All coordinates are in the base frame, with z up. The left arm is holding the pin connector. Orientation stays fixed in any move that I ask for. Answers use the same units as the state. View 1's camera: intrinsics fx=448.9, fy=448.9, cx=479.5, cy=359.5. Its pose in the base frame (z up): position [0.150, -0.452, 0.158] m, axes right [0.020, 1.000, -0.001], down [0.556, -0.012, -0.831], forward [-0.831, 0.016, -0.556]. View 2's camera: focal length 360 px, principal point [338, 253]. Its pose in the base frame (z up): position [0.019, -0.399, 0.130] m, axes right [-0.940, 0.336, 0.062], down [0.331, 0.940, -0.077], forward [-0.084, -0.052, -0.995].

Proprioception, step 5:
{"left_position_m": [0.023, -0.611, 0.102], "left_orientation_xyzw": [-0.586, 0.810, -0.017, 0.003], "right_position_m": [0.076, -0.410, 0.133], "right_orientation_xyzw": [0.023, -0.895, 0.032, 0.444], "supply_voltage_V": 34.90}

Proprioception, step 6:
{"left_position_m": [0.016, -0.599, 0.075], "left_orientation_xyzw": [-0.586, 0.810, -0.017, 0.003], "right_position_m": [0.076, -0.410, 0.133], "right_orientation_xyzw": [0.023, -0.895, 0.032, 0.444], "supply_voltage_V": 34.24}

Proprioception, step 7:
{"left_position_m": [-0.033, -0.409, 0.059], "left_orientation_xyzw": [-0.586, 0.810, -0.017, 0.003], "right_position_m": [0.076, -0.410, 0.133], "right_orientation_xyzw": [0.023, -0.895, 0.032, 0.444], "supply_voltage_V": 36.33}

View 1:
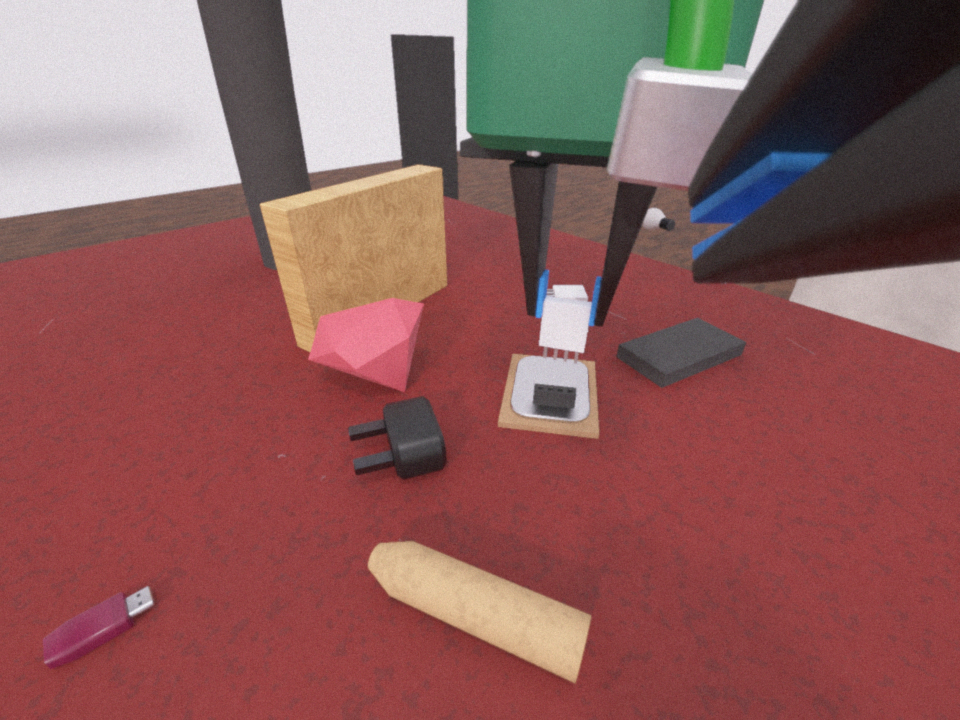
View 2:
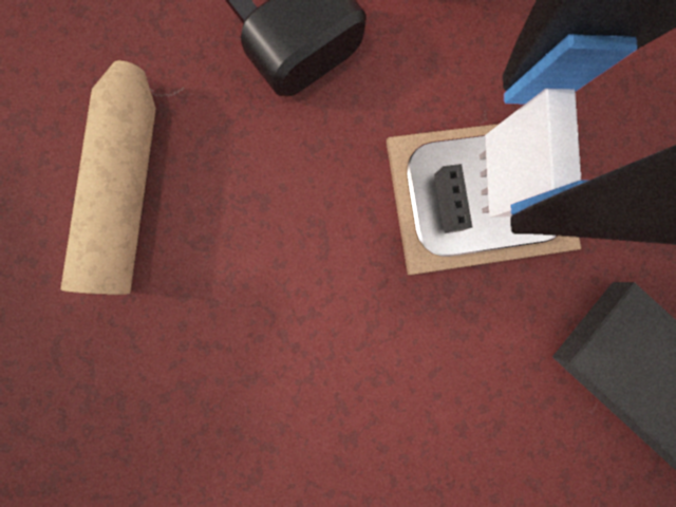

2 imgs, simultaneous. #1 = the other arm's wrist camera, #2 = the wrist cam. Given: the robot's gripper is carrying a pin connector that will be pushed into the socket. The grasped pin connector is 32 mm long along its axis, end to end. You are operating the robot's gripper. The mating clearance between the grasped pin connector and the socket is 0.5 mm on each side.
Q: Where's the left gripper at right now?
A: [-0.033, -0.409, 0.059]

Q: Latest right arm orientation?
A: [0.023, -0.895, 0.032, 0.444]

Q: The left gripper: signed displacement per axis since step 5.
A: [-0.056, 0.202, -0.043]

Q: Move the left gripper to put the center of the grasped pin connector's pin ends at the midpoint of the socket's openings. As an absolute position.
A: [-0.033, -0.410, 0.040]

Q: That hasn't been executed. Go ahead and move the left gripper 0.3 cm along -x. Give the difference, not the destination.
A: [-0.003, 0.000, 0.000]
